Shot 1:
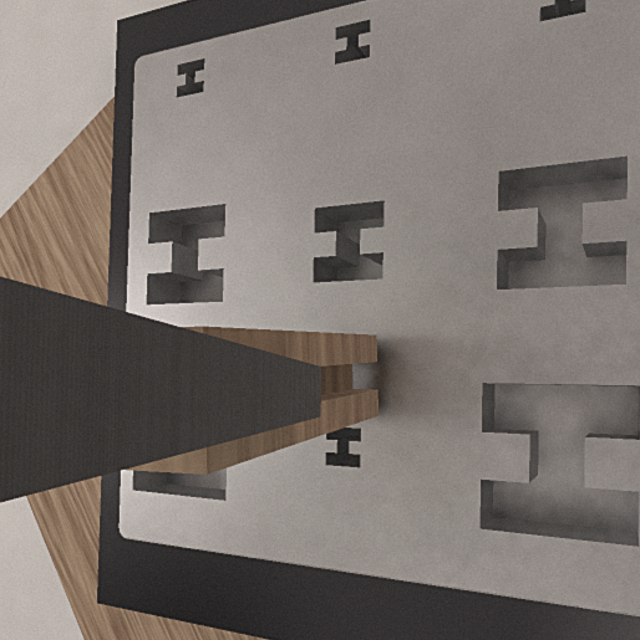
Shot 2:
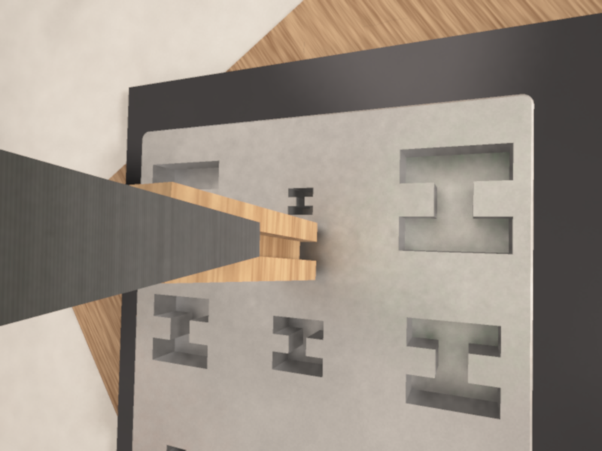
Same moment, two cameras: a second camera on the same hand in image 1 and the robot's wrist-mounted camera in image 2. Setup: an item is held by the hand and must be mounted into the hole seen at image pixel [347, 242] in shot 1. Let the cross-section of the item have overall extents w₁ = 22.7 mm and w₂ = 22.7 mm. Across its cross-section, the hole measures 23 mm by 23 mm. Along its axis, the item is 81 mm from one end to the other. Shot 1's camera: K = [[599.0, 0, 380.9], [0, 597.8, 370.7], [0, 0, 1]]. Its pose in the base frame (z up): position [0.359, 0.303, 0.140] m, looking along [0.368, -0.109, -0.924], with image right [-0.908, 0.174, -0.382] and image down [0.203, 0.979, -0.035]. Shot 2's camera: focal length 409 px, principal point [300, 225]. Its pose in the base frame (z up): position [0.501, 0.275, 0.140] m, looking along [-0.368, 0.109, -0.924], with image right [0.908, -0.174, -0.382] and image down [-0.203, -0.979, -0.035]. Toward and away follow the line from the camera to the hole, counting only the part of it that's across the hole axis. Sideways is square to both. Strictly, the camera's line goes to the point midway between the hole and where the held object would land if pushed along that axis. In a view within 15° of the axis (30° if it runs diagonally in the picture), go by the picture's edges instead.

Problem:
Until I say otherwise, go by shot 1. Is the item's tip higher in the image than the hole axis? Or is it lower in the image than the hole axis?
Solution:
Lower
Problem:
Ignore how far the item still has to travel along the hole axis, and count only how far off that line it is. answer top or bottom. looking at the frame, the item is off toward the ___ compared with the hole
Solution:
bottom
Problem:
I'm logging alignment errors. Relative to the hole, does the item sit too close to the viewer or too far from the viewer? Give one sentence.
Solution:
It sits too close to the viewer.
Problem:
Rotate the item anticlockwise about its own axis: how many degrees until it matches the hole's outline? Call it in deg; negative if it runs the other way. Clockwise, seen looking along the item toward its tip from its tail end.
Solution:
-1
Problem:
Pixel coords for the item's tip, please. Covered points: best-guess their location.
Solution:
[340, 375]
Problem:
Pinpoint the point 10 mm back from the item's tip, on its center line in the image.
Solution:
[325, 377]
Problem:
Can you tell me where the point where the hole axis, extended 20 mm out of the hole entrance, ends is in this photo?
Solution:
[315, 225]
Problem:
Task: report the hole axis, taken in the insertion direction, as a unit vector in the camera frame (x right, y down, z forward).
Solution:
[0.38, 0.03, 0.92]
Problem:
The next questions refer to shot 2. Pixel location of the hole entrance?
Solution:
[297, 345]
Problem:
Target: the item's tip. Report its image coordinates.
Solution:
[291, 250]
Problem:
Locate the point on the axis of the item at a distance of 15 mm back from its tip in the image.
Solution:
[272, 248]
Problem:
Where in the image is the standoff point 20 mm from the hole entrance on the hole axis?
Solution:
[276, 358]
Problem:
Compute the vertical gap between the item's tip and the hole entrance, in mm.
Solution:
6
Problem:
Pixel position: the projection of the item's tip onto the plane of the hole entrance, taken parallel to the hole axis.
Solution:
[296, 250]
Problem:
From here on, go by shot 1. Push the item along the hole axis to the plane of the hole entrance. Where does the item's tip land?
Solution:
[348, 376]
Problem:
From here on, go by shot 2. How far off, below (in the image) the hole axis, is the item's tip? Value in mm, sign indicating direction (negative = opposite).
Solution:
-38
